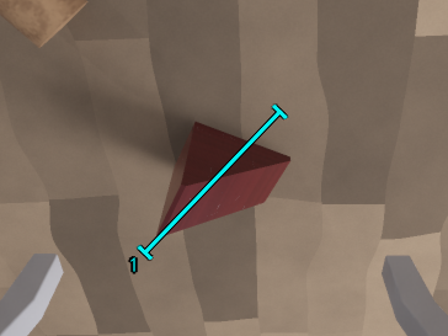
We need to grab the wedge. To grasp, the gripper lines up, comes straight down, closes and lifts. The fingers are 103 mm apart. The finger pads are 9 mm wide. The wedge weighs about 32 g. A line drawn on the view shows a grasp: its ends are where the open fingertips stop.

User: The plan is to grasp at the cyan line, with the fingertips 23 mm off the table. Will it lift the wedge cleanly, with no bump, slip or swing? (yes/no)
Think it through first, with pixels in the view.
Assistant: Open fingertips: (144, 252) and (279, 111)
Way in: clear.
The fingers overlap it by 17 mm from their tips.
Width at the pads: 31 mm
Once gripped, the pads press on it about 10° from head-on.
Weight: about 32 g
Center of mass: (215, 177), 4 mm horizontally from the middle of where it's gripped
The pads can hold that.
Answer: yes
